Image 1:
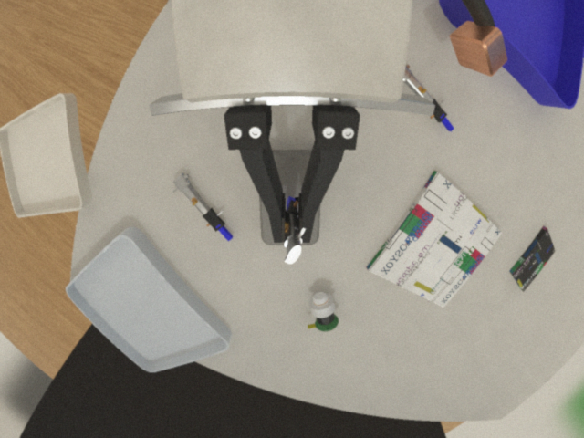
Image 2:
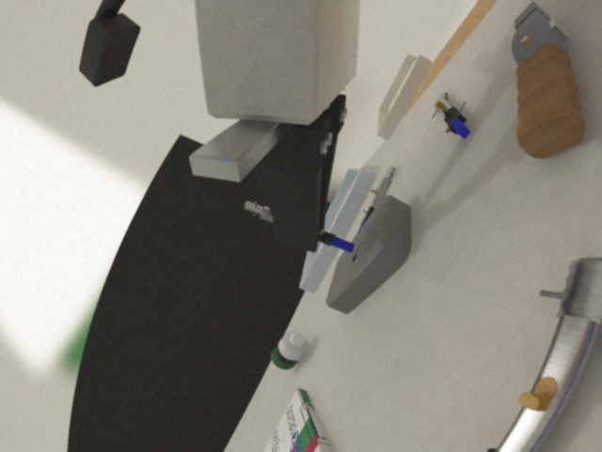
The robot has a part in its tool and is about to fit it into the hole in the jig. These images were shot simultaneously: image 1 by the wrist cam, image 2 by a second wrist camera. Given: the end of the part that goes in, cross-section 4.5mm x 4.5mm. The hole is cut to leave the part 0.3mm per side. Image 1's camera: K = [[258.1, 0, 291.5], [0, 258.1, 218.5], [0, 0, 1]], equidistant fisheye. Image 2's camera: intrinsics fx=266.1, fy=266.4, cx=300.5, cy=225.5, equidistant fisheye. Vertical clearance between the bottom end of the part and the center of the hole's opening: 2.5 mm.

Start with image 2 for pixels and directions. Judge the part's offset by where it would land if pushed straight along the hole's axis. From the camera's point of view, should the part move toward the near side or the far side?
Toward the near side.
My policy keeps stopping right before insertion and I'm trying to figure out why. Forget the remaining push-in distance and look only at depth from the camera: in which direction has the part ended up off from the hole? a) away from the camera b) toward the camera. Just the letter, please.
a
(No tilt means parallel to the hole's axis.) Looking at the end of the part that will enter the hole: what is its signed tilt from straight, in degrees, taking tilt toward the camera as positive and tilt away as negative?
3°
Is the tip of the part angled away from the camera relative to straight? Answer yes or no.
no
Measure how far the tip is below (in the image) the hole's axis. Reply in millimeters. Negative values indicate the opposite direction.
-5
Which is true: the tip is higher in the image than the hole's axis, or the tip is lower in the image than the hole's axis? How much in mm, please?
higher, 5 mm
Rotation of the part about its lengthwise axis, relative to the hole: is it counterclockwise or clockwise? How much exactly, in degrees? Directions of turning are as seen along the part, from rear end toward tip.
Hard to tell from this view: somewhere between 59 deg clockwise and 21 deg clockwise. I'd look again from closer, or from another side.
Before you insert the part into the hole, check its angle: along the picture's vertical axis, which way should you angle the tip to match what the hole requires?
Down
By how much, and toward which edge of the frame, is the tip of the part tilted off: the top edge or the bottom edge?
4° toward the top edge
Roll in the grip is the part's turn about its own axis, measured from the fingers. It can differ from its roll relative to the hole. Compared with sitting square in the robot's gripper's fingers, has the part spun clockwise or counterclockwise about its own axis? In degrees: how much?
Unclear from this view: somewhere between 58 deg clockwise and 19 deg clockwise. I'd look again from closer, or from another side.
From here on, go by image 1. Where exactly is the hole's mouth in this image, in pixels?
(298,200)
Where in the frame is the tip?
(290,199)
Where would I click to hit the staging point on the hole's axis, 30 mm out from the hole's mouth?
(299,215)
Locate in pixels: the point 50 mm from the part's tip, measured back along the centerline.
(292,236)
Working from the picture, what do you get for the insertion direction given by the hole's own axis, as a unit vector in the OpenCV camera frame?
[-0.01, -0.38, 0.92]
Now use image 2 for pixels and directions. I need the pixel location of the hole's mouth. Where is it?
(354,258)
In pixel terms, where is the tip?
(353,248)
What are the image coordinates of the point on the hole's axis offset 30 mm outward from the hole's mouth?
(307,235)
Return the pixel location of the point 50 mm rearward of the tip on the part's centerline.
(273,217)
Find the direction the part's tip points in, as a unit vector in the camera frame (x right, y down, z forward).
[0.93, 0.36, -0.04]
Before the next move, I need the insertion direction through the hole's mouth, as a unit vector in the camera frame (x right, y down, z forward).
[0.90, 0.43, 0.01]
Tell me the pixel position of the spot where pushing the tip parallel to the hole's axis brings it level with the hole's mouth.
(356,250)
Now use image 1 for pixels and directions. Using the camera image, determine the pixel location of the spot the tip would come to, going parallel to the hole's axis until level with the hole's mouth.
(290,198)
